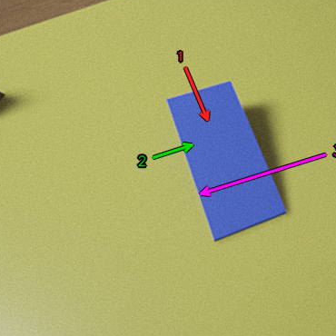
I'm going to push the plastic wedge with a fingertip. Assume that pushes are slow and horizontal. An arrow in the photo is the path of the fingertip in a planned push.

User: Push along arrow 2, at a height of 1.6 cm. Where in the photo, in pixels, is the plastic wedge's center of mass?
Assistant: (218, 143)

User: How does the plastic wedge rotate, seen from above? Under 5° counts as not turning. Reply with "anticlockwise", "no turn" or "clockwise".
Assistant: no turn
